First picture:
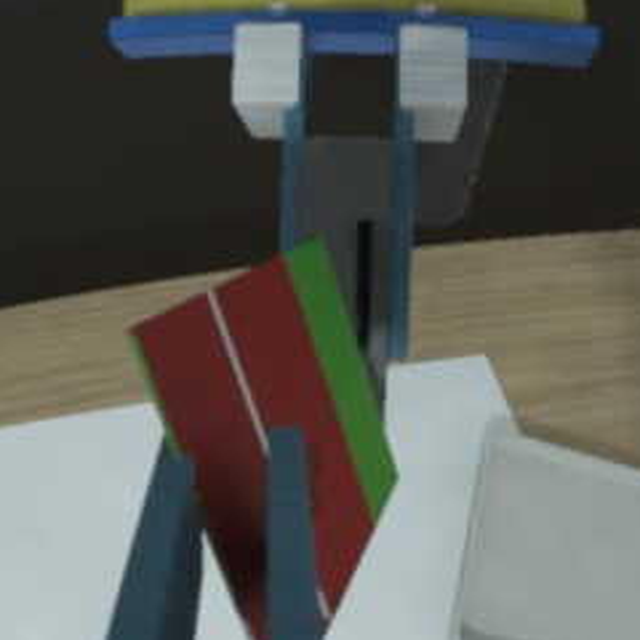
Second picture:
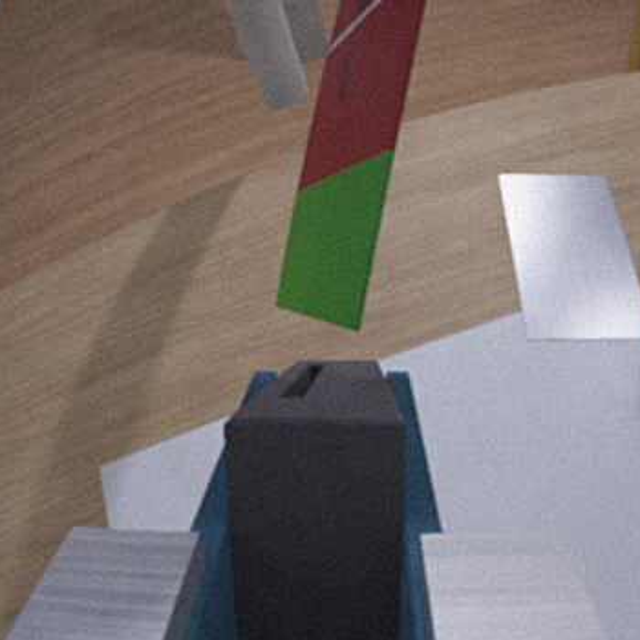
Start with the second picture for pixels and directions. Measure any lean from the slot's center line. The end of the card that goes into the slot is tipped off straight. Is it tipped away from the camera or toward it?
away

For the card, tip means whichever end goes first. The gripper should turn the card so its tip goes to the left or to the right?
So the tip goes to the right.
